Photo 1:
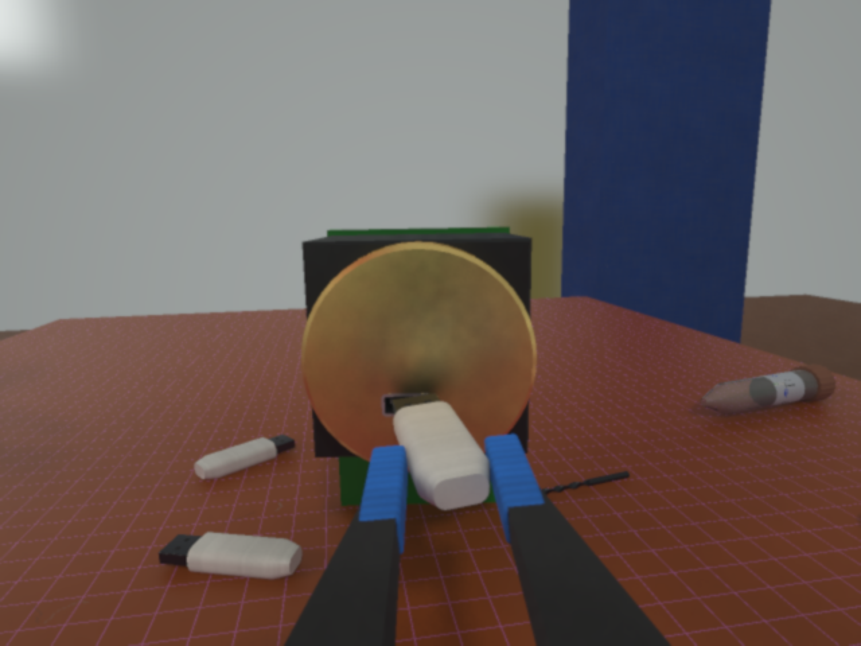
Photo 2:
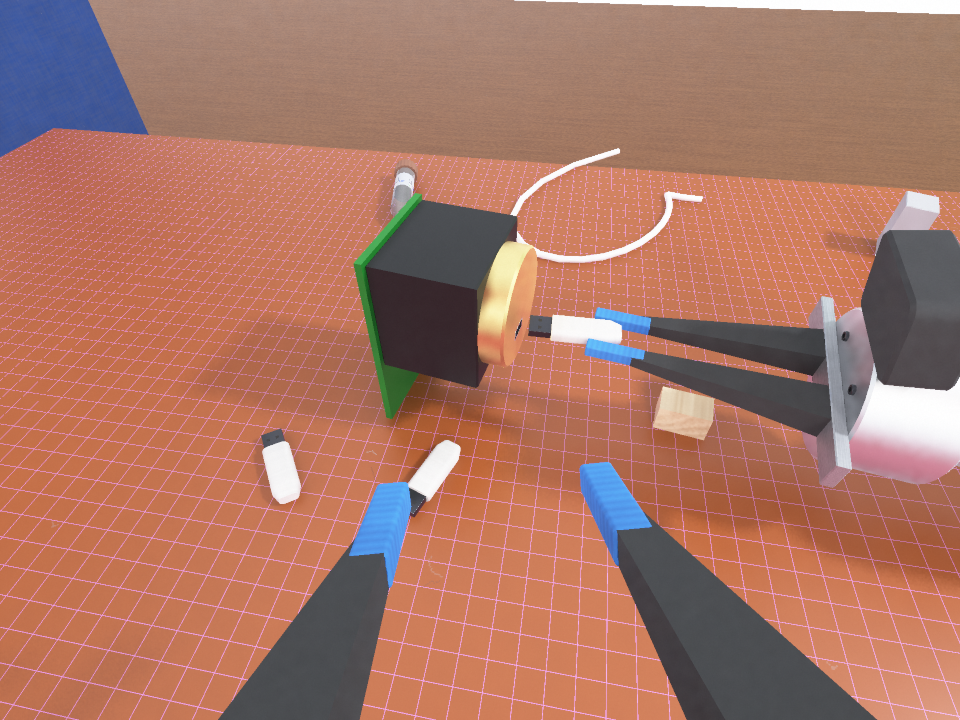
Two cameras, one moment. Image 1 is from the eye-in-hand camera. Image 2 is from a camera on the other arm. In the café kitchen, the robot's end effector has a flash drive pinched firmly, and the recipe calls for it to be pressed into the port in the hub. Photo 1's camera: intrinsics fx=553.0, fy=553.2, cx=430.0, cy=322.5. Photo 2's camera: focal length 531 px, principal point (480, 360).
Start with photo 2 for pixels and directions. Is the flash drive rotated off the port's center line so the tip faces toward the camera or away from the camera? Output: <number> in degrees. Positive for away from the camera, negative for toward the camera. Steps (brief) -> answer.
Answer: If it were straight, the flash drive would be seen about 81° from end-on
It's seen about 90° from end-on
Its back end leans 90 - 81 = 9° away from the camera, so its tip points toward the camera
Answer: -9
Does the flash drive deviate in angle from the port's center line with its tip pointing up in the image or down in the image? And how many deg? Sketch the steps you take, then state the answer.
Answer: Tip at (529, 325)
30 mm back along its center line: (584, 330)
If it were straight, that would be at (583, 337)
The difference has a component of 6.6 px up in the image
At about 1.88 px/mm, that's 6.6 / 1.88 = 3.5 mm
Its back end leans asin(3.5 / 30) = 7° that way, so its tip points down in the image
Answer: down, 7 deg
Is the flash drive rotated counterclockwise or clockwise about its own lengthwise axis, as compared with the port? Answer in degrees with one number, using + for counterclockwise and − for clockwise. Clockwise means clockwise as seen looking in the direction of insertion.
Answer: 5
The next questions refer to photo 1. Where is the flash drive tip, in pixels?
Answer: (414, 403)
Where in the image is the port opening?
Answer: (406, 404)
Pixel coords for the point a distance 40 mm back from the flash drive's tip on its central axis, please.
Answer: (450, 470)
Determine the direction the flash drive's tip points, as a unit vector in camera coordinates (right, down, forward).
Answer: [-0.21, -0.20, 0.96]
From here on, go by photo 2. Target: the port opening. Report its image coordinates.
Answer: (518, 328)
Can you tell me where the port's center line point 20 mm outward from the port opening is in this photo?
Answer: (554, 336)
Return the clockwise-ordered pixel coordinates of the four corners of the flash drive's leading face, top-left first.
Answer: (530, 314), (529, 320), (527, 336), (528, 330)
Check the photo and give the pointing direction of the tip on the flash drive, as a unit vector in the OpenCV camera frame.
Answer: [-0.99, -0.11, 0.09]
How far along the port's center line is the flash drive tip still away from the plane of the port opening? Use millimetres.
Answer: 5.2 mm
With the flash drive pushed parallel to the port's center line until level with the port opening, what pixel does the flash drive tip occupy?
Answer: (519, 323)
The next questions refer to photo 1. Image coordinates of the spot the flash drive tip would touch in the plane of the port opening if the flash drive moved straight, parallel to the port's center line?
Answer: (415, 397)
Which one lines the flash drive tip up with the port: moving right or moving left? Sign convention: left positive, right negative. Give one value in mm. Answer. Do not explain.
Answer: 2.2
